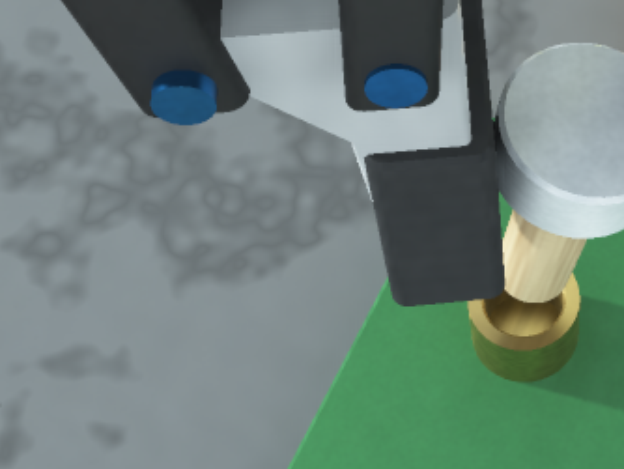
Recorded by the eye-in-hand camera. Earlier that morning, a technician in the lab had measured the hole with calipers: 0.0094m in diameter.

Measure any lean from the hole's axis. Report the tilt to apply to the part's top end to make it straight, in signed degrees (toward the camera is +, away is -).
-3.1°
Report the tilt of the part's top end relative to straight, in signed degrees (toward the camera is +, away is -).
+3.1°
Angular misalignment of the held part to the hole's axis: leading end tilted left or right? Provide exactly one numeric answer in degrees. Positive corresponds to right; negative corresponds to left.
-9.7
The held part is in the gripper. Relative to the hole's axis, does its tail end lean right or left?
Right
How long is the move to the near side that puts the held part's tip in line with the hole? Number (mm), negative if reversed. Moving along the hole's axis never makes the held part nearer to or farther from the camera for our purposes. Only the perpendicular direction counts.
-1.0
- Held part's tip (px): (532, 268)
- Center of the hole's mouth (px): (523, 298)
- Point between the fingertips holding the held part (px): (580, 175)
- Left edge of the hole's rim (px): (484, 300)
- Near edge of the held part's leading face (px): (534, 303)
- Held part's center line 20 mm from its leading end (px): (564, 188)
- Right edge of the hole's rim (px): (563, 296)
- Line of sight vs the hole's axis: 25.2°
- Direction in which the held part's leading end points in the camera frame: [-0.21, 0.48, 0.85]
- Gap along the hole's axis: 10.0 mm
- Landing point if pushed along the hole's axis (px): (534, 305)
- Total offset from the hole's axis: 1.6 mm
